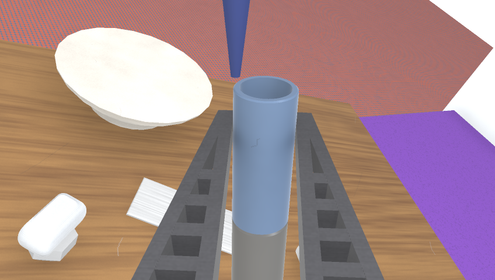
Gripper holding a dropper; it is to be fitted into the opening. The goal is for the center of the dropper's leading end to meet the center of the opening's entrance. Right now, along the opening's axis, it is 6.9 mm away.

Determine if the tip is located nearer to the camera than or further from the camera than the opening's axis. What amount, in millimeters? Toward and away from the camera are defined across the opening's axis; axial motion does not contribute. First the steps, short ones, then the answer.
Tip at (235, 76), opening at (266, 87)
Gap along the axis ≈ 6.9 mm
Pushed straight in, it lands at (235, 101)
Its miss has a component of 15.0 px nearer to the camera
Scale that way ≈ 1.61 px/mm
Offset = 15.0 / 1.61 = 9.3 mm
Answer: 9.3 mm nearer

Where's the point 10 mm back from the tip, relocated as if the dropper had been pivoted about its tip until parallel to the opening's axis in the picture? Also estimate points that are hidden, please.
(235, 35)

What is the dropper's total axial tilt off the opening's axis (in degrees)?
0
